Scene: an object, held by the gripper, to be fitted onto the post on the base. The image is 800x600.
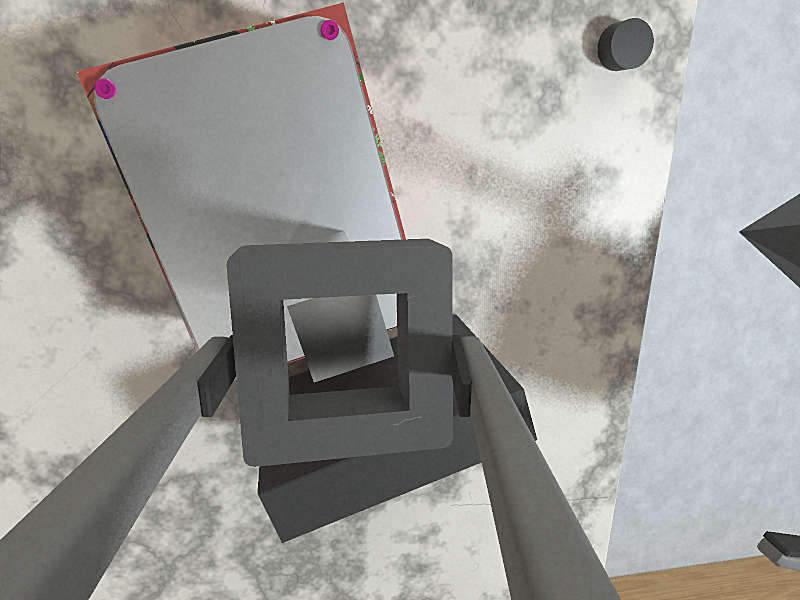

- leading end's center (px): [342, 338]
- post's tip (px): [342, 332]
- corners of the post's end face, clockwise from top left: [286, 306], [371, 279], [394, 356], [314, 382]
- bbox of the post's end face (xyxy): [286, 279, 394, 382]
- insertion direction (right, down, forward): [-0.20, -0.29, 0.94]
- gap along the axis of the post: 13.7 mm
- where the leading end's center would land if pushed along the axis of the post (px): [336, 317]
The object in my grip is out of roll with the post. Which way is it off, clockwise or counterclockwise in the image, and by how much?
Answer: Clockwise, by 15°.
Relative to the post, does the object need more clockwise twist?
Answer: No.
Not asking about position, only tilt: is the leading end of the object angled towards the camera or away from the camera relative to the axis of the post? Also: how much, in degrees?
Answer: away, 6 degrees
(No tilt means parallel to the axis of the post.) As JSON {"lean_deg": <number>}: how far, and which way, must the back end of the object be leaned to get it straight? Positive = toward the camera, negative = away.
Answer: {"lean_deg": -6}
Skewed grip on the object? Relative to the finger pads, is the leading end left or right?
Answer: left
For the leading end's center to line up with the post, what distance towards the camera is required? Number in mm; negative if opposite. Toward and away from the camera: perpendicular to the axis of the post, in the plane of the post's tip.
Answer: -3.9
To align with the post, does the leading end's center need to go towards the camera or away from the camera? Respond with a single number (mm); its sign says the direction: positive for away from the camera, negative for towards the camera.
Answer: 3.9
